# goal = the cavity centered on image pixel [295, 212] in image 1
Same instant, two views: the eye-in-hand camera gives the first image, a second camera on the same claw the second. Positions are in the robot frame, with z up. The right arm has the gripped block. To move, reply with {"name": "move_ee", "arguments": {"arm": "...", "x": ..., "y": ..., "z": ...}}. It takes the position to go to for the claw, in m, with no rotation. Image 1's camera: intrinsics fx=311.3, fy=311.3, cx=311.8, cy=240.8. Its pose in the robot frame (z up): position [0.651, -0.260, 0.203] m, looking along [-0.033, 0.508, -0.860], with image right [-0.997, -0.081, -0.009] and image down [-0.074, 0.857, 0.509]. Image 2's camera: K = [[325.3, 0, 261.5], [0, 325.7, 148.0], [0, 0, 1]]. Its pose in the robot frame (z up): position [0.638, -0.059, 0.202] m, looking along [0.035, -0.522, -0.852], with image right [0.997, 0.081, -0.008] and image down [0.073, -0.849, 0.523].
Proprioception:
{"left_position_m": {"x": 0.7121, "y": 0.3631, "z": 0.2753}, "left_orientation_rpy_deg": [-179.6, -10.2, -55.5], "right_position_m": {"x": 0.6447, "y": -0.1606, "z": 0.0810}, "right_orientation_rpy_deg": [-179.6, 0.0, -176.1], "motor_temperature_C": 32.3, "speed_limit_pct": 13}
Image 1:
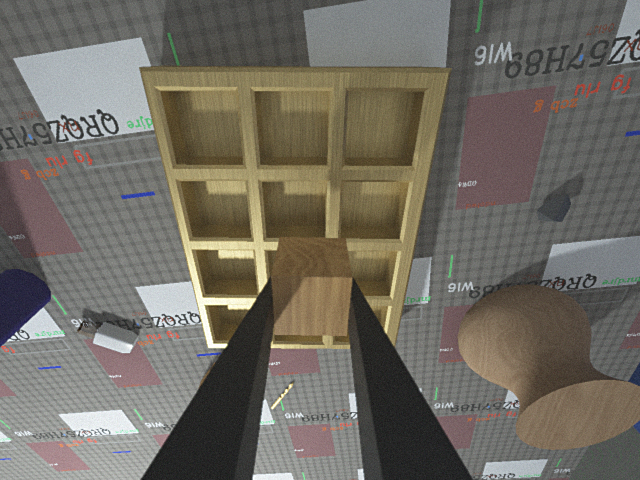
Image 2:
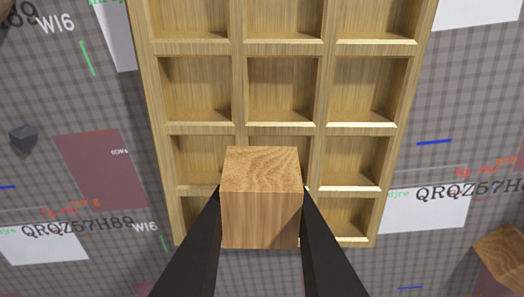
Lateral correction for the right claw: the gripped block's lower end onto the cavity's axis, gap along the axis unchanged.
{"name": "move_ee", "arguments": {"arm": "right", "x": 0.6569, "y": -0.1759, "z": 0.0810}}

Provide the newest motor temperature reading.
32.3 C

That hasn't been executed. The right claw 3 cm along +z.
{"name": "move_ee", "arguments": {"arm": "right", "x": 0.6447, "y": -0.1606, "z": 0.1110}}
